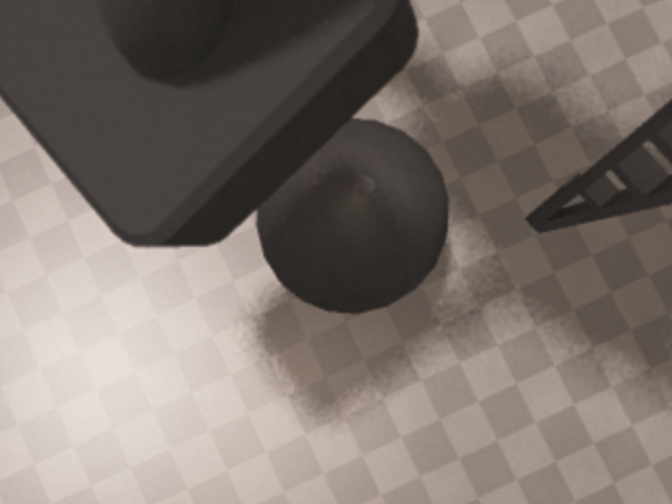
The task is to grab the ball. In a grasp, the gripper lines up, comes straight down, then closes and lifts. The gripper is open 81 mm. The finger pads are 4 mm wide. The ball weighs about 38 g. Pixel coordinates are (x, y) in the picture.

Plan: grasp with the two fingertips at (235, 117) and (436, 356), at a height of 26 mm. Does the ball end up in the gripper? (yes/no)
yes
